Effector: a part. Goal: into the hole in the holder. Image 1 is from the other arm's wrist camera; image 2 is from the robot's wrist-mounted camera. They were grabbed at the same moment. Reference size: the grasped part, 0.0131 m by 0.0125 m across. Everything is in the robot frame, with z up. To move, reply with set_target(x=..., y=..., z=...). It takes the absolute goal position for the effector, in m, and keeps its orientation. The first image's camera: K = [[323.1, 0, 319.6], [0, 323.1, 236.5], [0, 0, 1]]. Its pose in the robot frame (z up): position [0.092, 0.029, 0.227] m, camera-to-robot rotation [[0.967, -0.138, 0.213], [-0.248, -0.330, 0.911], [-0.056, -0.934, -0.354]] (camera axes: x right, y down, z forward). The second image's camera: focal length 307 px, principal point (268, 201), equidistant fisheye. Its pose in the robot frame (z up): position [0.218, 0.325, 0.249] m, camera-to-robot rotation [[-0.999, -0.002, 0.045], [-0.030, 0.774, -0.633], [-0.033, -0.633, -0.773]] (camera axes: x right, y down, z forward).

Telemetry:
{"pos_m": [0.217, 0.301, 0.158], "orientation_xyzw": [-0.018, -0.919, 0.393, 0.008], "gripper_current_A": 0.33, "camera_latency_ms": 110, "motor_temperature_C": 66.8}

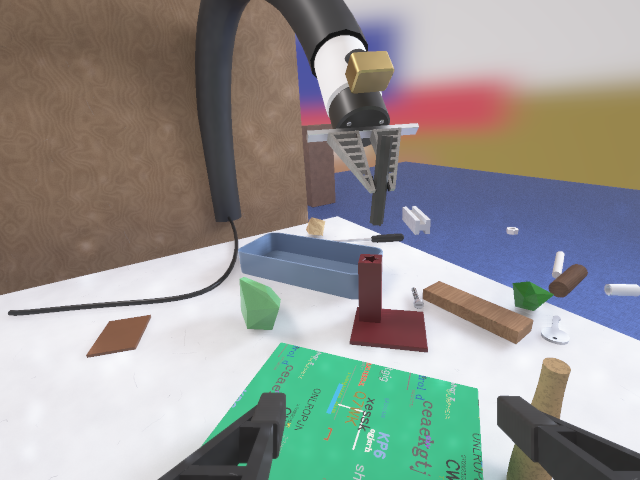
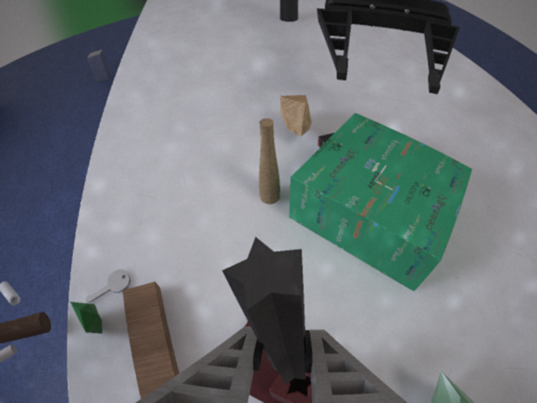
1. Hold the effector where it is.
set_target(x=0.217, y=0.301, z=0.158)

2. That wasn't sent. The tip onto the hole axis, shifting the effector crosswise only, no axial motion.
set_target(x=0.212, y=0.303, z=0.158)

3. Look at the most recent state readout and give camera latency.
110 ms
